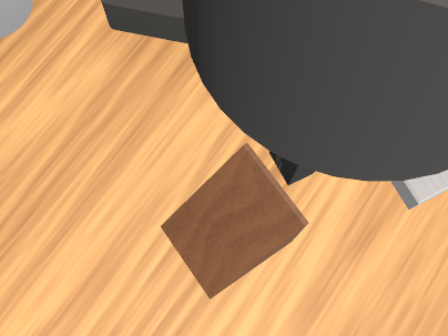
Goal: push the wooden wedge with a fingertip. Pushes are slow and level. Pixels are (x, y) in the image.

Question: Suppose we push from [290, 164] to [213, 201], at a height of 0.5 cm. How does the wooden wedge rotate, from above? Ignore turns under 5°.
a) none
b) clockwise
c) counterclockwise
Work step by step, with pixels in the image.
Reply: In the image, it goes mostly left.
The center of mass is at [239, 220]. Projected to the push's height, it's at [238, 224].
The push's line passes above the center of mass.
Pushing left, above the center of mass, turns it counterclockwise.
Answer: c
